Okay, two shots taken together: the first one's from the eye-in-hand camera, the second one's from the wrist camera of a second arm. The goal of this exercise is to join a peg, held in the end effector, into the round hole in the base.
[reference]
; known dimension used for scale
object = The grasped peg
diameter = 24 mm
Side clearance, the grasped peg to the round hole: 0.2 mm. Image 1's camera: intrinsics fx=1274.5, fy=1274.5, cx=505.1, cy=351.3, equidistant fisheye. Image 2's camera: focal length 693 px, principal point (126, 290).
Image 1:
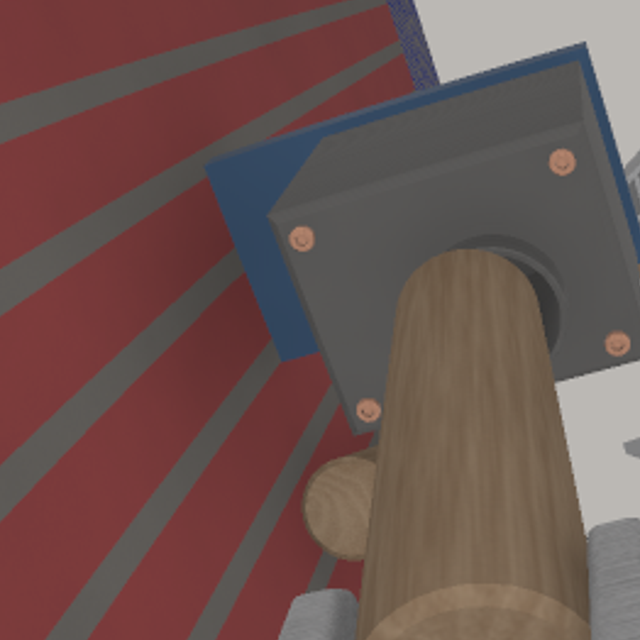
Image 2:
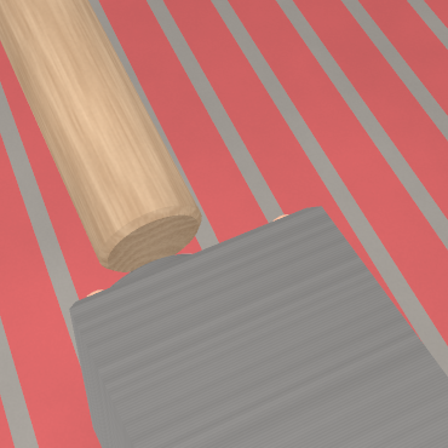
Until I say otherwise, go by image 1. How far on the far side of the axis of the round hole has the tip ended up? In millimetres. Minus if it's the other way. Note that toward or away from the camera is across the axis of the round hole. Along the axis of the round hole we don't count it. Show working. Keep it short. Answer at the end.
Image 1: tip at (467, 315), round hole at (492, 319)
Image 2: tip at (153, 244), round hole at (150, 295)
Let g be the gap along the axis, d the offset away from image 1's camera, and s the offset to the right in image 1
s ≈ -4.3 mm
In image 1 it looks -0.1 mm out along the axis: 0.38 g + 0.92 d + 0.02 s = -0.1
In image 2 it looks 9.2 mm out along the axis: 0.9 g - 0.09 d + 0.42 s = 9.2
Solving: g = 11.7 mm, d = -4.9 mm
=> -4.9

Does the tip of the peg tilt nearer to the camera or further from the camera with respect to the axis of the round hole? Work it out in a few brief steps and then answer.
If it were straight, the peg would be seen about 22° from end-on
It's seen about 19° from end-on
Its rear end leans 22 - 19 = 3° nearer to the camera, so its tip points further from the camera
=> Further

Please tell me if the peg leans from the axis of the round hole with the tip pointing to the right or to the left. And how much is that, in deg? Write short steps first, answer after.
Tip at (467, 315)
50 mm back along its center line: (472, 438)
If it were straight, that would be at (441, 459)
The difference has a component of 27.1 px to the right
At about 7.66 px/mm, that's 27.1 / 7.66 = 3.5 mm
Its rear end leans asin(3.5 / 50) = 4° that way, so its tip points to the left
=> Left, 4 deg

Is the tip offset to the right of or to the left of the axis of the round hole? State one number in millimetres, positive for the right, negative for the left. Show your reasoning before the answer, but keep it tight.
Tip at (467, 315), round hole at (492, 319)
Gap along the axis ≈ 11.7 mm
Pushed straight in, it lands at (472, 290)
Its miss has a component of 24.2 px to the left
Scale that way ≈ 5.69 px/mm
Offset = 24.2 / 5.69 = 4.3 mm
=> -4.3

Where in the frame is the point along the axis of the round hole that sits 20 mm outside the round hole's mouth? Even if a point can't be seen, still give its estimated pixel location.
(485, 366)

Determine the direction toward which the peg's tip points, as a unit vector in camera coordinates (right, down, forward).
[-0.04, -0.34, 0.94]

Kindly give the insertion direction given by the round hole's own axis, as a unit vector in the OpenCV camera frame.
[0.04, -0.40, 0.92]

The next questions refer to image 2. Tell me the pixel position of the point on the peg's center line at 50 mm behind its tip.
(69, 73)

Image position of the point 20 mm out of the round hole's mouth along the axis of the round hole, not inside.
(110, 221)

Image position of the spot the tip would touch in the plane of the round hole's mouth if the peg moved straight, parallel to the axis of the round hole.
(178, 288)
